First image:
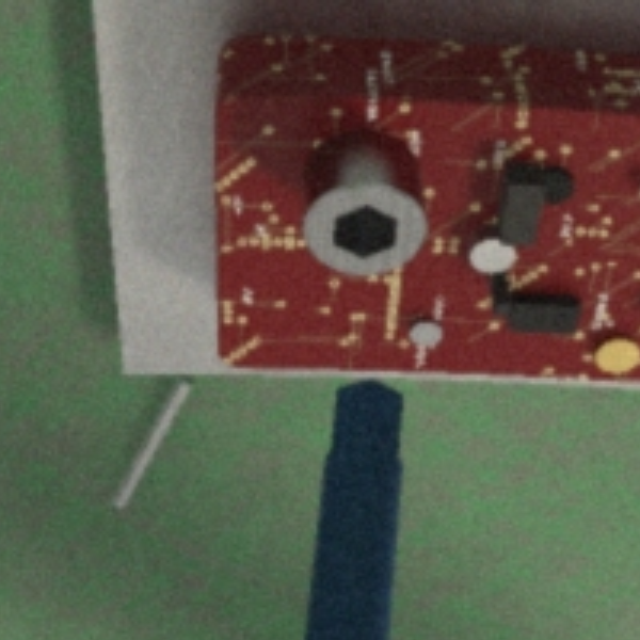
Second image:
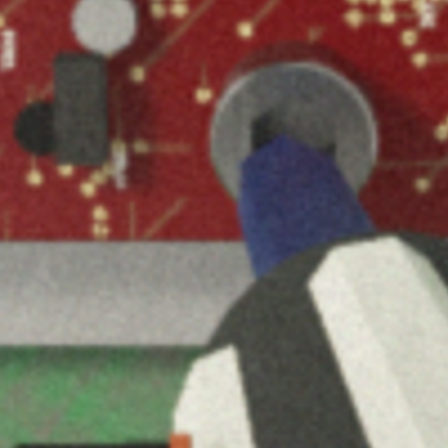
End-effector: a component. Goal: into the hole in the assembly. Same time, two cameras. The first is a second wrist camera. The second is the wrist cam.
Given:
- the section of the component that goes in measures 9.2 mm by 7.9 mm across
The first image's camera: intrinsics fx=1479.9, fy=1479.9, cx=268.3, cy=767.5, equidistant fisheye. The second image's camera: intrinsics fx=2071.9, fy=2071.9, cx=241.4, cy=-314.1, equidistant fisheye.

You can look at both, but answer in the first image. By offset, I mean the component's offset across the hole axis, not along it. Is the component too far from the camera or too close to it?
Too far from the camera, by 2.9 mm.
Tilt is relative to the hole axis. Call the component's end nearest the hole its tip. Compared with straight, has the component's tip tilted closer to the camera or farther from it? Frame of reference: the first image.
Closer to the camera.
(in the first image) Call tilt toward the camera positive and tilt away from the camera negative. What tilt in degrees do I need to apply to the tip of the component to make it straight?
-4°
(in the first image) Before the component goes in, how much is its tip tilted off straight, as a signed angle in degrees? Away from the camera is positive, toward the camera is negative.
-4°
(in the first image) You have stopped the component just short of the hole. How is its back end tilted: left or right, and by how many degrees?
Left, 6°
